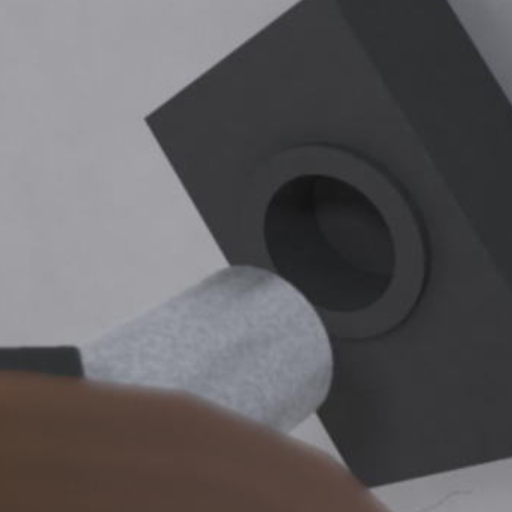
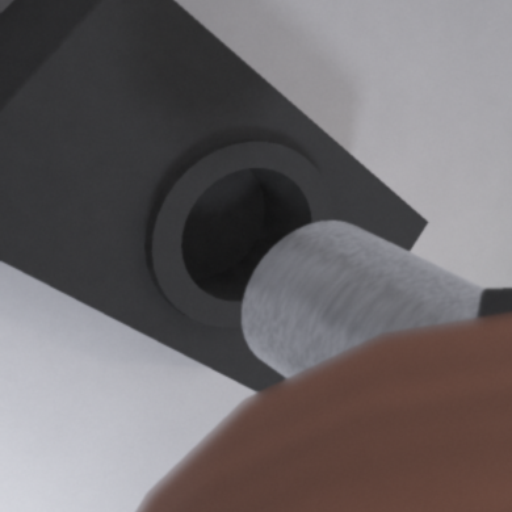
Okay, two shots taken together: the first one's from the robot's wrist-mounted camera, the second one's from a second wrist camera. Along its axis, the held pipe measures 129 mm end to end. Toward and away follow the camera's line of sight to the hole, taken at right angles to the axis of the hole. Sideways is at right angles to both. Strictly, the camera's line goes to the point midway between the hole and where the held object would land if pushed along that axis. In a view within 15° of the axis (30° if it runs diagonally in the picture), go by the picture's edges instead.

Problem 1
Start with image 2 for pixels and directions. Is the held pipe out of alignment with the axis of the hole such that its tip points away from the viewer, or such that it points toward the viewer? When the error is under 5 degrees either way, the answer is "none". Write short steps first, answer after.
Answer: Tip at [316, 295]
20 mm back along its center line: [374, 329]
If it were straight, that would be at [374, 320]
The difference has a component of 3.3 px away from the viewer
At about 3.9 px/mm, that's 3.3 / 3.9 = 0.8 mm
Its back end leans asin(0.8 / 20) = 2° that way, so its tip points toward the viewer
Final answer: none
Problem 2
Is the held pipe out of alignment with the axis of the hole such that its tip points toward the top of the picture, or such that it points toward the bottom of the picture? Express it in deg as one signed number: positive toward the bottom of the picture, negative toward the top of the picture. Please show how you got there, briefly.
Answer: Tip at [316, 295]
20 mm back along its center line: [374, 329]
If it were straight, that would be at [374, 320]
The difference has a component of 8.2 px toward the bottom of the picture
At about 5.3 px/mm, that's 8.2 / 5.3 = 1.5 mm
Its back end leans asin(1.5 / 20) = 4° that way, so its tip points toward the top of the picture
Final answer: -4
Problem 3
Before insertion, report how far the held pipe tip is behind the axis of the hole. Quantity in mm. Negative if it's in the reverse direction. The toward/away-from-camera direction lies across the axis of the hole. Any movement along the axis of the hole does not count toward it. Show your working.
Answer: Image 2: tip at [316, 295], hole at [250, 234]
Image 1: tip at [255, 346], hole at [326, 244]
Let g be the gap along the axis, d the offset away from image 2's camera, and s the offset downward in image 2
s ≈ 6.8 mm
In image 2 it looks 17.0 mm out along the axis: 0.53 g + 0.85 d - 0.02 s = 17.0
In image 1 it looks 8.3 mm across the axis (down is positive): -1.0 d - 0.04 s = 8.3
Solving: g = 46.1 mm, d = -8.6 mm
Final answer: -8.6
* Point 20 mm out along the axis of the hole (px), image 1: [279, 276]
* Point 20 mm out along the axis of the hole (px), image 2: [295, 252]
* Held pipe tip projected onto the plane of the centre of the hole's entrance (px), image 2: [207, 248]
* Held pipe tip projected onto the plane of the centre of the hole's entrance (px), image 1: [369, 259]
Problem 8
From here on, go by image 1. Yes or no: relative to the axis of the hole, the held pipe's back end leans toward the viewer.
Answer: Yes
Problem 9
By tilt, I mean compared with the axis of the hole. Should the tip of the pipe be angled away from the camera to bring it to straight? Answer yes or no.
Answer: no
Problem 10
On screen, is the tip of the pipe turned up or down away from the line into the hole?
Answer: down
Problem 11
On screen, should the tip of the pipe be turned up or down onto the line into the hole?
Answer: up
